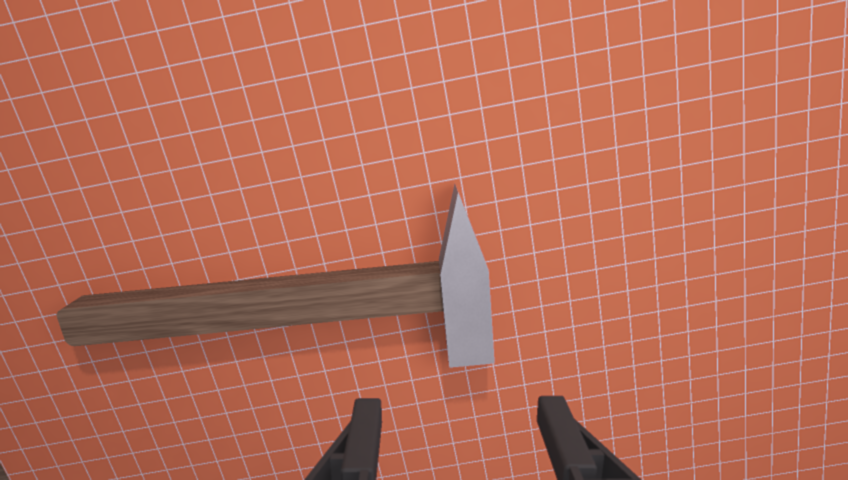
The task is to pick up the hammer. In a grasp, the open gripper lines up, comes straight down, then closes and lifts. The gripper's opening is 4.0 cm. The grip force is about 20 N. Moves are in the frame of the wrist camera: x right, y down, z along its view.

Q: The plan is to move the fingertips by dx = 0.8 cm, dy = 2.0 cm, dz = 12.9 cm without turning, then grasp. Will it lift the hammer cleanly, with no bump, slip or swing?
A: No.

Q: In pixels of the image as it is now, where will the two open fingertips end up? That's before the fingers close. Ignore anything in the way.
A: [418, 365] and [497, 364]

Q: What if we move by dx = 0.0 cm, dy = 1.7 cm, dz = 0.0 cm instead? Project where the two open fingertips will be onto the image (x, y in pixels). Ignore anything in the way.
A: [382, 475] and [536, 472]

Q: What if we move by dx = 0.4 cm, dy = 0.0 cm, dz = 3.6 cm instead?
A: [404, 374] and [525, 372]
